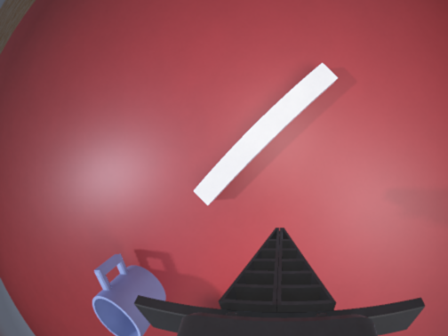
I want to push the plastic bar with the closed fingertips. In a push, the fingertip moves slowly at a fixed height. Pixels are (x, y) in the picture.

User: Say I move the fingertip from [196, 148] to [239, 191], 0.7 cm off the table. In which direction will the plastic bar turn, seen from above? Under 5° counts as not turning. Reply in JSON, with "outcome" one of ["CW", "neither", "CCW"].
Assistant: {"outcome": "CCW"}
